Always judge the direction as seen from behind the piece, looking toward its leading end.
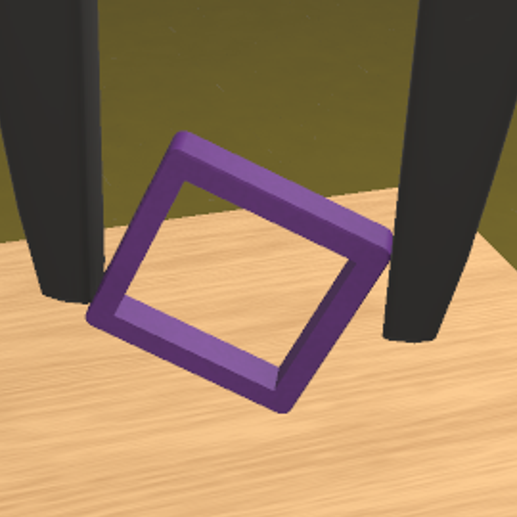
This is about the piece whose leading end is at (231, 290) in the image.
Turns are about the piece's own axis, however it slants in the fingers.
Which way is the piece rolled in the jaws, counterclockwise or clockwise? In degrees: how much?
Counterclockwise, 23°
